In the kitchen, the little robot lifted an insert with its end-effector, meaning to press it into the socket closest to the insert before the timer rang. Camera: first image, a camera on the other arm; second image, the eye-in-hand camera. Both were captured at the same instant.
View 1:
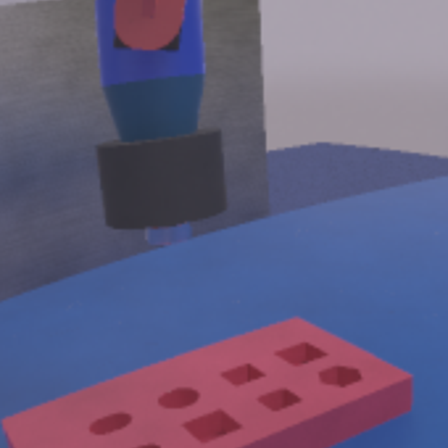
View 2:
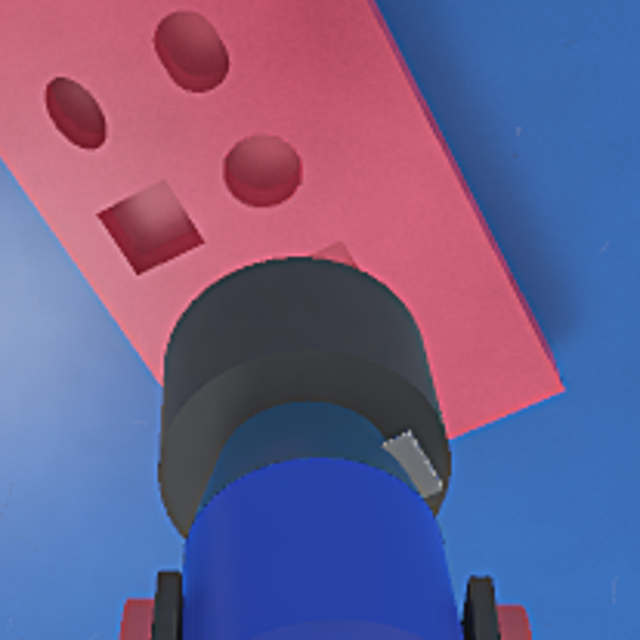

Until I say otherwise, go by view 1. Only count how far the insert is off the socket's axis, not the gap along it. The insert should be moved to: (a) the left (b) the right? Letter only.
a
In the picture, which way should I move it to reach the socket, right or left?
left
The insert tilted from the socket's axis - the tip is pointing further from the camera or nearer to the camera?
Nearer
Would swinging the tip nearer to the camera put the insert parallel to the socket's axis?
No
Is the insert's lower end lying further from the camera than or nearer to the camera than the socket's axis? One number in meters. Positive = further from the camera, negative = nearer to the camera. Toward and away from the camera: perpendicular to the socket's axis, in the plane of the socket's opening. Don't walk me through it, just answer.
0.0037
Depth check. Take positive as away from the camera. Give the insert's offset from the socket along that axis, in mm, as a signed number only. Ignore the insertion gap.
+3.7
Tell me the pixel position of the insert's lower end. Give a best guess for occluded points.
(169, 239)
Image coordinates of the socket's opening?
(178, 397)
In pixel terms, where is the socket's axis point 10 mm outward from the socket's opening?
(174, 369)
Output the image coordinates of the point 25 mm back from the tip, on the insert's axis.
(160, 153)
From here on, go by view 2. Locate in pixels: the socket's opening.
(262, 172)
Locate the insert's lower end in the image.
(292, 344)
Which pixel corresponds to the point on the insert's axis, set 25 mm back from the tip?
(302, 450)
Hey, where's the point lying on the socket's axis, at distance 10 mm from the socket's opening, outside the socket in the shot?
(262, 198)
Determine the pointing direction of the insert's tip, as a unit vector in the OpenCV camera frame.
[-0.03, -0.55, 0.84]
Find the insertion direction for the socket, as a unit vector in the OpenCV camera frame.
[0.00, -0.55, 0.83]
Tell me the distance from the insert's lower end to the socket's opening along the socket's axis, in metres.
0.0490
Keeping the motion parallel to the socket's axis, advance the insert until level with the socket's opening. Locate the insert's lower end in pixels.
(287, 190)
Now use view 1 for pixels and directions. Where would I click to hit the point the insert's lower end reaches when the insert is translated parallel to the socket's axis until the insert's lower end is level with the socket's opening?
(189, 390)
